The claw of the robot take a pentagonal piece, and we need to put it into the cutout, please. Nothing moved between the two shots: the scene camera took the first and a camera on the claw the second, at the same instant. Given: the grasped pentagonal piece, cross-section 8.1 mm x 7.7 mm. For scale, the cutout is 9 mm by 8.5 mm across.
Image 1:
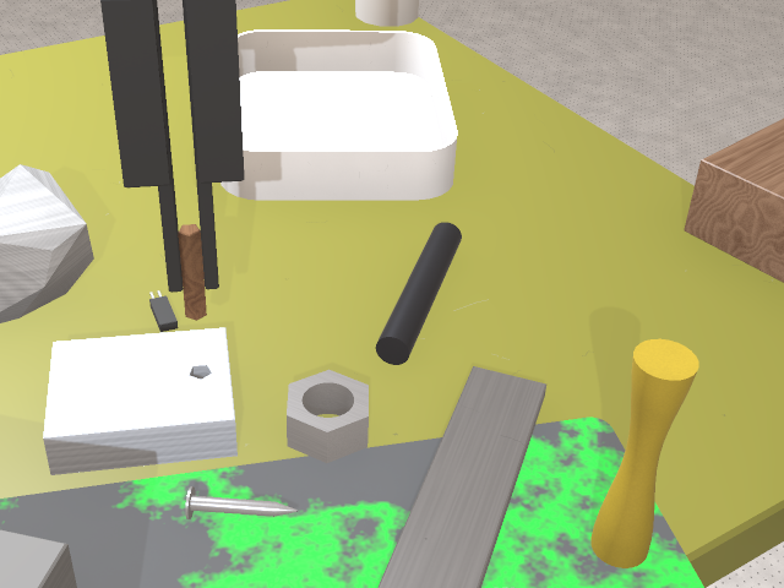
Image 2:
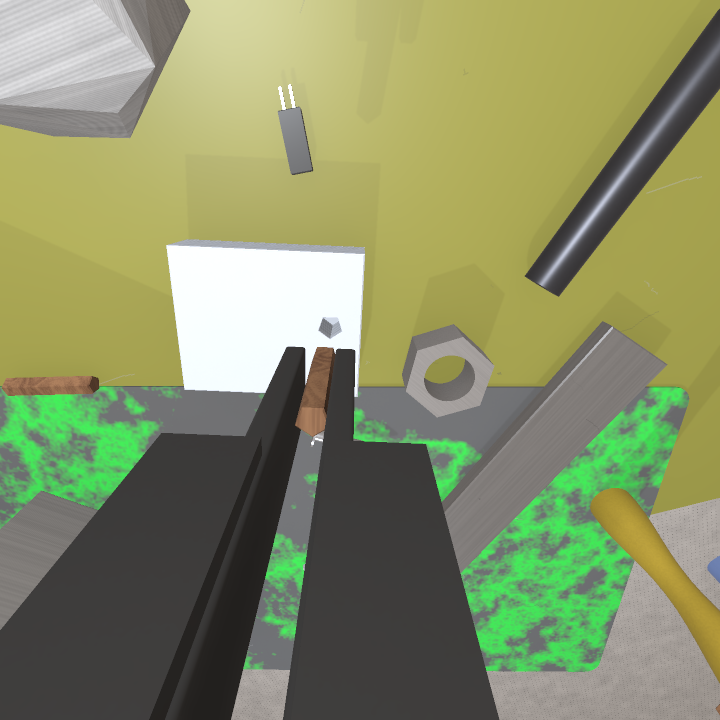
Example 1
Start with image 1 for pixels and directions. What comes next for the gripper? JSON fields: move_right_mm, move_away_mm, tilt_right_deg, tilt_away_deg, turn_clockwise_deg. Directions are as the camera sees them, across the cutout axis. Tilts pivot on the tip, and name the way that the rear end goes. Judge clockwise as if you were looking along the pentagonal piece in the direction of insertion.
{"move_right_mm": -0.2, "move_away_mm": 0.3, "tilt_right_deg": 0, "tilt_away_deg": 0, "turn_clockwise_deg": 0}
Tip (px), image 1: (196, 314)
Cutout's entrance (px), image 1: (200, 371)
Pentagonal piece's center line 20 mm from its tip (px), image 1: (192, 272)
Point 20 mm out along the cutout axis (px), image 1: (197, 332)
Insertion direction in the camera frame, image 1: [-0.04, 0.81, 0.59]
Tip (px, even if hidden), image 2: (325, 356)
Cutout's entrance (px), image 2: (330, 327)
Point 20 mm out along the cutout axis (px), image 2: (326, 345)
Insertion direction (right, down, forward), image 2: [0.01, -0.37, 0.93]
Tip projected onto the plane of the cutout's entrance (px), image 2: (330, 328)
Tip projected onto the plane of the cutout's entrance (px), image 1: (200, 372)
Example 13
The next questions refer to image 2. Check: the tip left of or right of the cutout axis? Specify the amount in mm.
0.2 mm right
